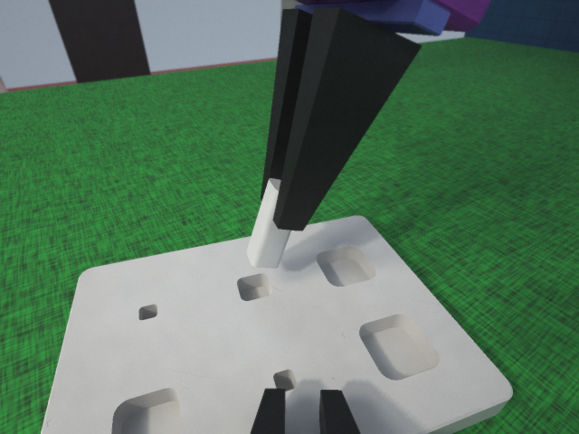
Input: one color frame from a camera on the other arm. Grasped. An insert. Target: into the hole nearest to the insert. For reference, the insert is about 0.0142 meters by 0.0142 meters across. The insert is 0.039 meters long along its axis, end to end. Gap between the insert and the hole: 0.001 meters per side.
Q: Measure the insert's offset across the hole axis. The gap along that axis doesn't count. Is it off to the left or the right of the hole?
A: right
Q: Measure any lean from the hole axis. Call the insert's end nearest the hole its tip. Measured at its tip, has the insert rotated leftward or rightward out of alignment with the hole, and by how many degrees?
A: Leftward, 18°
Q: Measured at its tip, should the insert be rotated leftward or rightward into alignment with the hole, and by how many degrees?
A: Rightward, 18°
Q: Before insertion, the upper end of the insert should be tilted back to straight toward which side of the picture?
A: Left
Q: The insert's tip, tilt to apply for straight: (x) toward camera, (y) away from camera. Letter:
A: y
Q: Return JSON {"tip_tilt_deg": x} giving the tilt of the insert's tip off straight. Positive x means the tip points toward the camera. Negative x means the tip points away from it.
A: {"tip_tilt_deg": 8}
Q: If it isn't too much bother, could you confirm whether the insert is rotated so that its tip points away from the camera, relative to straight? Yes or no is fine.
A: No
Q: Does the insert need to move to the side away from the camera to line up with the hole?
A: No
